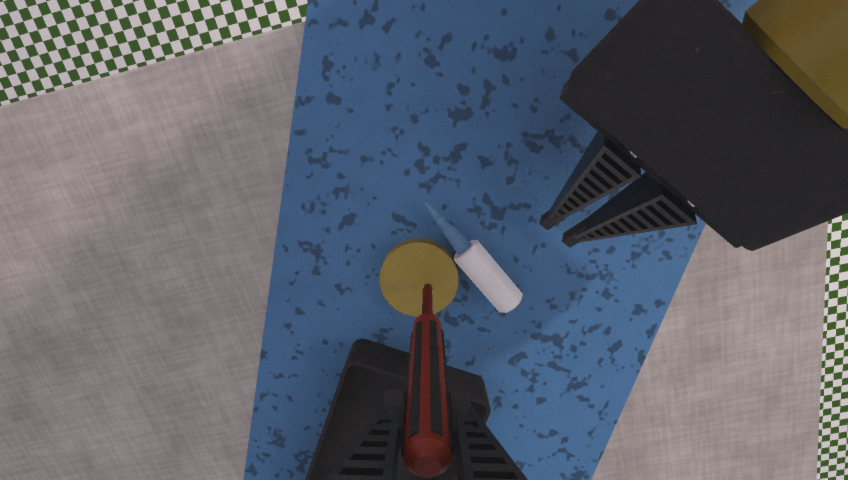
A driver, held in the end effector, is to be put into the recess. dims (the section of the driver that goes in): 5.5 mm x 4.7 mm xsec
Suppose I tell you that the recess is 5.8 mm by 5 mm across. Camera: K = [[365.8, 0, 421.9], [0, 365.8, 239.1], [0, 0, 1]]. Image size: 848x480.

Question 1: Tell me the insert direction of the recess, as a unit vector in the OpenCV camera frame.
[0.01, -0.26, 0.97]

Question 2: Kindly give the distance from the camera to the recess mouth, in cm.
22.3 cm

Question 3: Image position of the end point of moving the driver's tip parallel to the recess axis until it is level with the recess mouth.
(427, 284)

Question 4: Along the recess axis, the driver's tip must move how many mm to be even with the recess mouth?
6 mm

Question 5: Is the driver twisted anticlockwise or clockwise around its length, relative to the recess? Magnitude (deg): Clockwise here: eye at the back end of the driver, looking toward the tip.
Can't tell exactly from this view: somewhere between 5° clockwise and 23° anticlockwise. I'd look again from closer, or from another side.

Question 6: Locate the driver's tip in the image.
(427, 288)

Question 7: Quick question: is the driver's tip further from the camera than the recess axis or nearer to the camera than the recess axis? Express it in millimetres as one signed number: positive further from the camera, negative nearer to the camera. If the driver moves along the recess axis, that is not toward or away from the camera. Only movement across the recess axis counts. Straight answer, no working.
-2

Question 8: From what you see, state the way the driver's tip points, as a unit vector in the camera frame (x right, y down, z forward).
[0.01, -0.26, 0.97]

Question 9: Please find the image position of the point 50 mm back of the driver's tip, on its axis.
(427, 330)

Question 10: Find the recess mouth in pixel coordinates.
(427, 288)

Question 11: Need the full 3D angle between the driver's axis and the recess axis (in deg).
0°
